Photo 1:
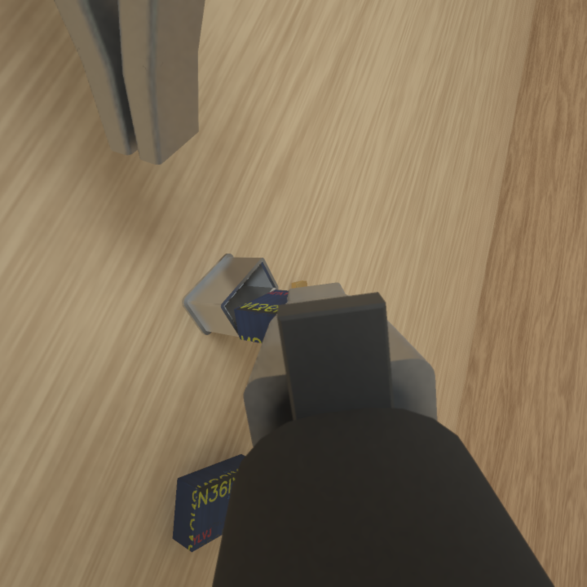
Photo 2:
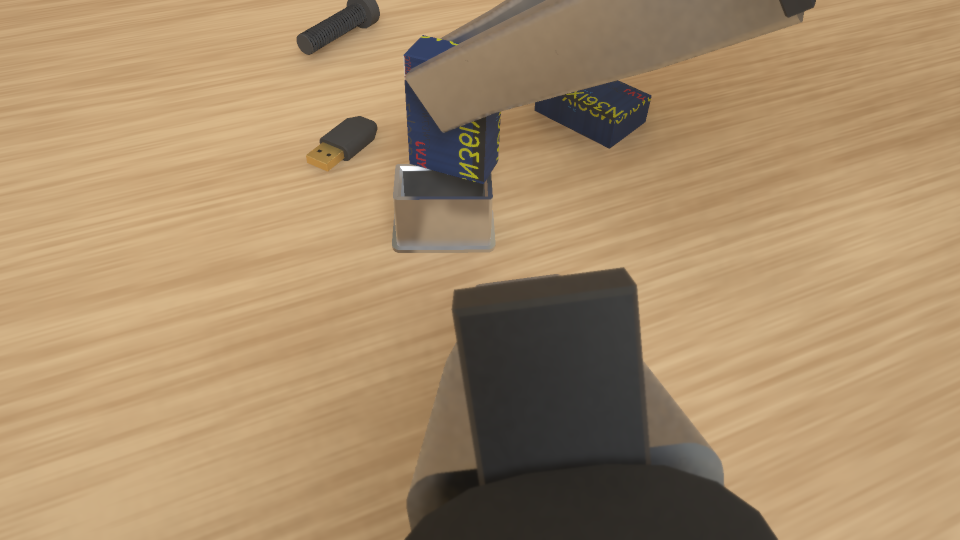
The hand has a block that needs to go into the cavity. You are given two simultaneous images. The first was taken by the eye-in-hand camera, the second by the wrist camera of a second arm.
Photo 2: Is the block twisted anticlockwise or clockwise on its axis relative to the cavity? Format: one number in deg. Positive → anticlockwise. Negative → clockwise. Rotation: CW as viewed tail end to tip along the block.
-24
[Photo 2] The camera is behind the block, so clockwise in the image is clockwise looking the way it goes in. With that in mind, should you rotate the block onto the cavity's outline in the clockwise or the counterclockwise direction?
Rotate it in the counterclockwise direction.
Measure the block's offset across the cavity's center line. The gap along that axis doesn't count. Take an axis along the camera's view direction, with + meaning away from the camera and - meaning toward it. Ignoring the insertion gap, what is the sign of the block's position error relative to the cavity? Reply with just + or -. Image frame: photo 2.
+
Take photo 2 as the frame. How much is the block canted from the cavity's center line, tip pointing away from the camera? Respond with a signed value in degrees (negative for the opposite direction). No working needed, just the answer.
0
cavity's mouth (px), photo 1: (251, 296)
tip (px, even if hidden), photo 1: (257, 313)
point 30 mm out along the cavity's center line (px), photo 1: (299, 300)
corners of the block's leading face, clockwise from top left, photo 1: (234, 309), (274, 290), (278, 316), (239, 337)
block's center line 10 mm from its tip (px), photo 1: (272, 315)
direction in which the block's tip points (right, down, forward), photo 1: [-0.79, -0.06, 0.60]
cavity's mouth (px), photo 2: (443, 181)
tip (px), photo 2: (454, 163)
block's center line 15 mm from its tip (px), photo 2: (453, 131)
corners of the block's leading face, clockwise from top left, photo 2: (426, 144), (496, 162), (482, 184), (411, 164)
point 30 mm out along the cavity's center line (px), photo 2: (442, 114)
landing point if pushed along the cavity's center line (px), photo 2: (454, 169)
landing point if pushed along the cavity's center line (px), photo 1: (253, 312)
